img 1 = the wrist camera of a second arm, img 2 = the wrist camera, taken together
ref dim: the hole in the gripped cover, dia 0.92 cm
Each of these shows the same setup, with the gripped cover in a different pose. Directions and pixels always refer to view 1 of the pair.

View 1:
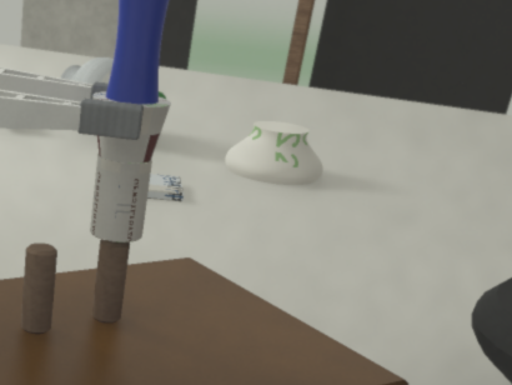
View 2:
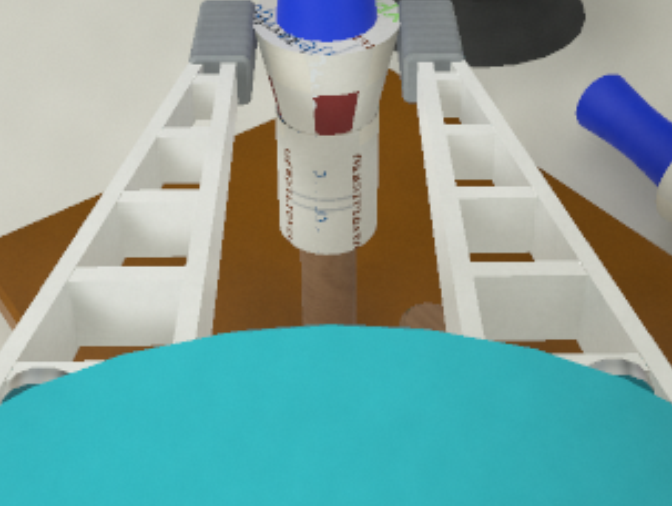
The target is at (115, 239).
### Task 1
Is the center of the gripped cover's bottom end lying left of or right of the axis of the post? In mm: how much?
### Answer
0.0 mm
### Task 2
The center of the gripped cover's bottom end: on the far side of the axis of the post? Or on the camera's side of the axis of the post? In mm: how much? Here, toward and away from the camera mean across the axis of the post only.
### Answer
0.0 mm
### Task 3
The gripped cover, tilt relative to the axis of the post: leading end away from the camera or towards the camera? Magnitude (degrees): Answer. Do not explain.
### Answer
0.0°
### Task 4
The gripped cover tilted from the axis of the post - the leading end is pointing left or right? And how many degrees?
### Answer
0.0°
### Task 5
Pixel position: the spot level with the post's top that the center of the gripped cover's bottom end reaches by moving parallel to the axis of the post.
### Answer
(115, 239)

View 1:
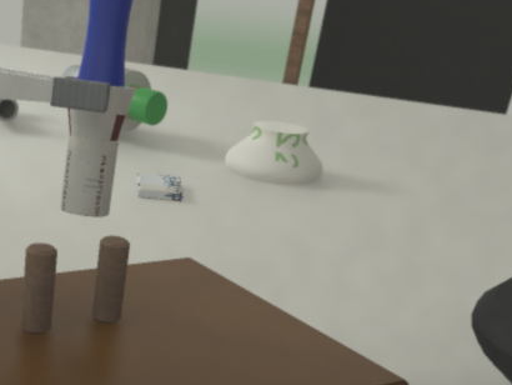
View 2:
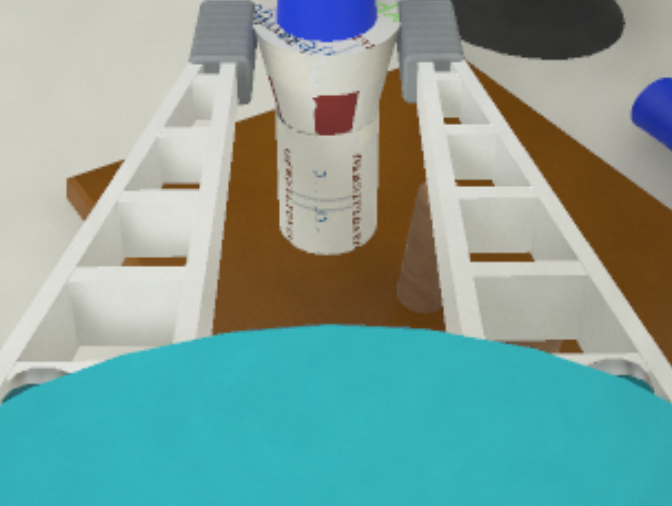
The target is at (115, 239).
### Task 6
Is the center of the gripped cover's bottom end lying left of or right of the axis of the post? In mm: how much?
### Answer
left, 9.7 mm
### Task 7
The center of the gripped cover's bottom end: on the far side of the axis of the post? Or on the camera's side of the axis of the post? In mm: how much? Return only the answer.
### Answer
far side, 19.9 mm
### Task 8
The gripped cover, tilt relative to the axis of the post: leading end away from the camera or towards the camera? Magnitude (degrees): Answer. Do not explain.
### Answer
towards, 7.4°
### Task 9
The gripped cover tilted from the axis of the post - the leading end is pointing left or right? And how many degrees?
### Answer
left, 1.4°
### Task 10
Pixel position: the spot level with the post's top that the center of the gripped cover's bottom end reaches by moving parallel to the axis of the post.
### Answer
(84, 215)

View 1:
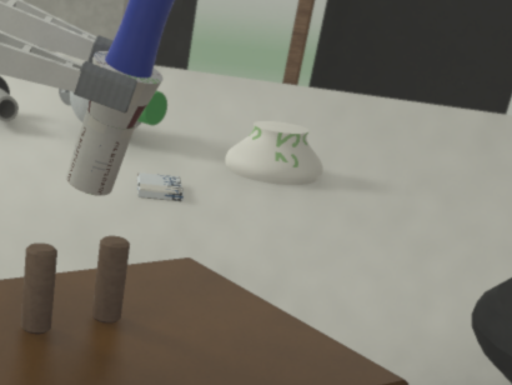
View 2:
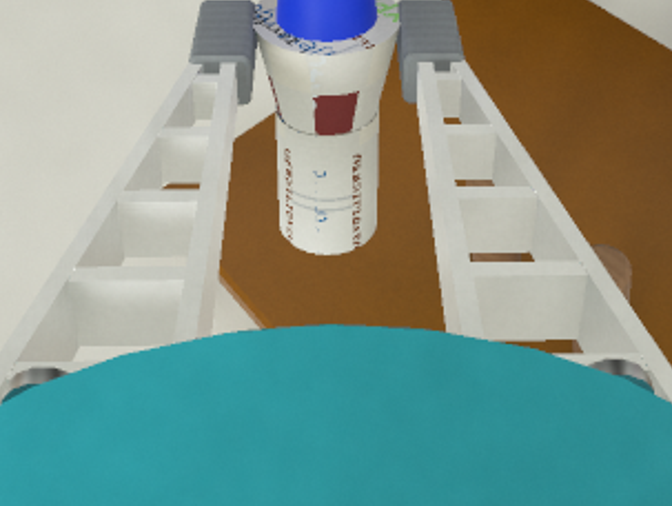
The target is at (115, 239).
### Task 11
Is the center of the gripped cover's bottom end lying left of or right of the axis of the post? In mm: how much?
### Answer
left, 9.4 mm
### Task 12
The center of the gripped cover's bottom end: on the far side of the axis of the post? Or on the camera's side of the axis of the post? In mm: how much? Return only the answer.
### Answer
far side, 26.6 mm
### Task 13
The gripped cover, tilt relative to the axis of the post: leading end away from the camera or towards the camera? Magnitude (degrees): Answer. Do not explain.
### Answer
away, 9.3°
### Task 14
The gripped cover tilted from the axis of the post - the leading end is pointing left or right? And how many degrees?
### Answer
left, 12.6°
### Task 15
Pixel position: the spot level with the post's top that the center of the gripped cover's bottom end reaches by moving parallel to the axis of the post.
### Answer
(86, 209)

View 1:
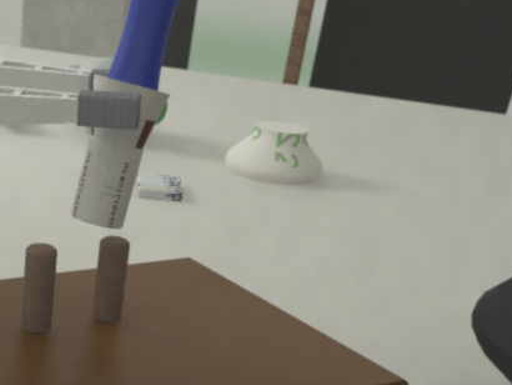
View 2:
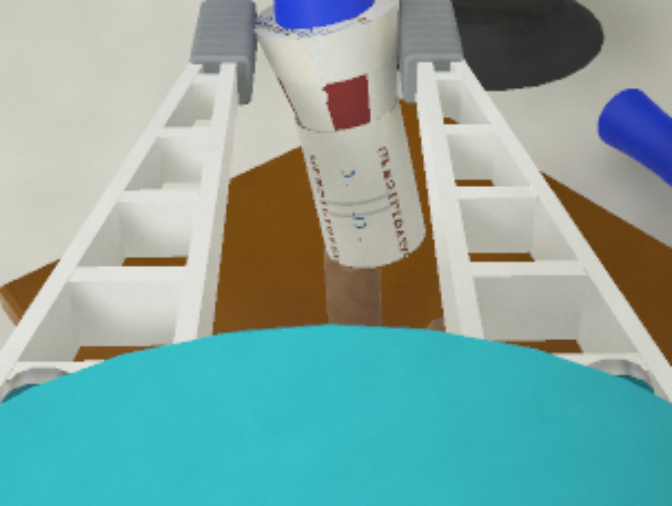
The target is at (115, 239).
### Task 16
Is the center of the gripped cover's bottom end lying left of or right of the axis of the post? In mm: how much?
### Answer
left, 5.7 mm
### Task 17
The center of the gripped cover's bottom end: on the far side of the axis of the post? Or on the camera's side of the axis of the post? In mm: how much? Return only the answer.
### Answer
camera's side, 3.5 mm
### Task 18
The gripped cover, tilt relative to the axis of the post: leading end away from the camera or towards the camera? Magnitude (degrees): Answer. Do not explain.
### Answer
towards, 8.2°
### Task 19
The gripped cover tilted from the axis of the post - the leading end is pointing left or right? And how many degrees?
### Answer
left, 8.6°
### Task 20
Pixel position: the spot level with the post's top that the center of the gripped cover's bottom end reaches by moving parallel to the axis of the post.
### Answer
(94, 241)

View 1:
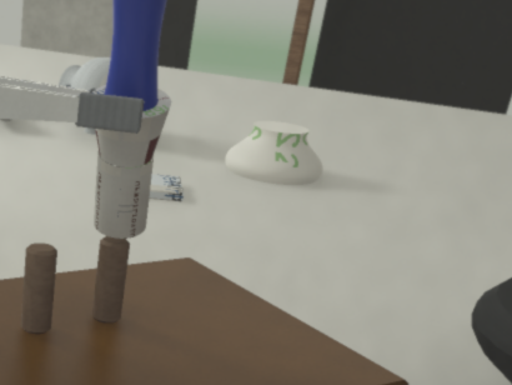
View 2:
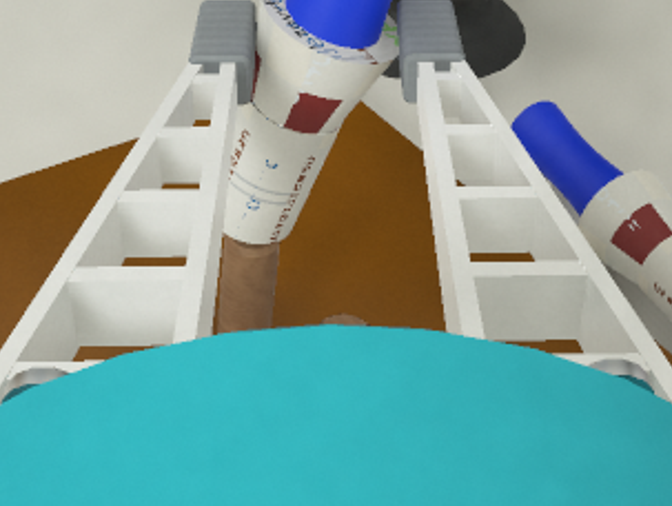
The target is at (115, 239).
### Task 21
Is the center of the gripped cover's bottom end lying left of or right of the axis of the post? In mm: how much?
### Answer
right, 0.7 mm
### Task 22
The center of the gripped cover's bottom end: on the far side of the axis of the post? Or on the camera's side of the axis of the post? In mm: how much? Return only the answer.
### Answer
far side, 1.1 mm
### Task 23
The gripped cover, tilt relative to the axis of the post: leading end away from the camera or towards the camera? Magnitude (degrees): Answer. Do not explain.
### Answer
away, 14.9°
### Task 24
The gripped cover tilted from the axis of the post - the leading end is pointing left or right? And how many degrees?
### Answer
right, 1.6°
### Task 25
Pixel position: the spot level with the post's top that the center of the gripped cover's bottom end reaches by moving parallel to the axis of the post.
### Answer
(118, 238)

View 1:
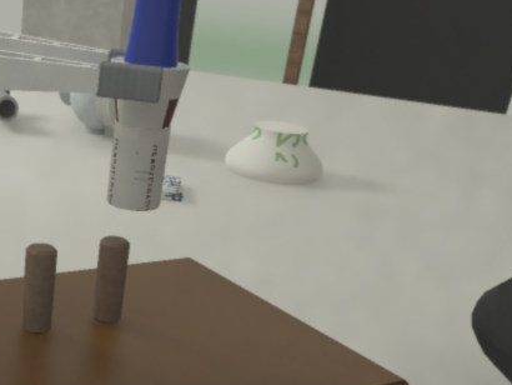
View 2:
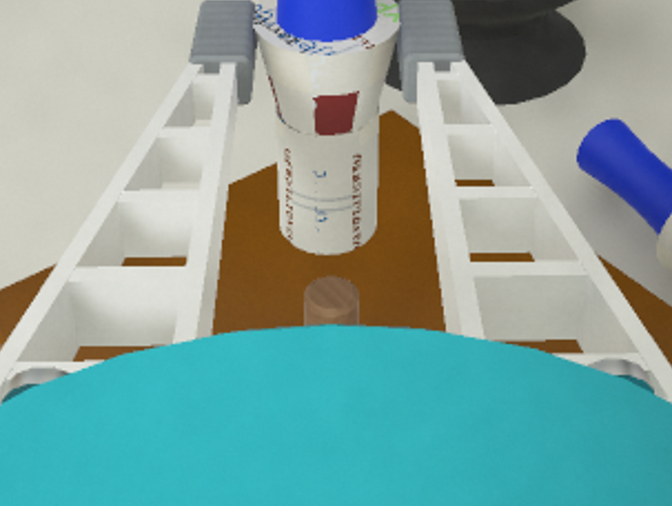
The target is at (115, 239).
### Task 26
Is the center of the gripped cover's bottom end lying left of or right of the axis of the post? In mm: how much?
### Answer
right, 3.6 mm
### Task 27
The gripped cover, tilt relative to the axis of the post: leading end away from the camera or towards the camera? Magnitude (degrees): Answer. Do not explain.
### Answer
0.0°
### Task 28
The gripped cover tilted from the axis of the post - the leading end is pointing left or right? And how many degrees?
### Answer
0.0°
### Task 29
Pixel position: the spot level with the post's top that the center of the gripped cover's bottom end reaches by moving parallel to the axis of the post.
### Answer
(128, 240)
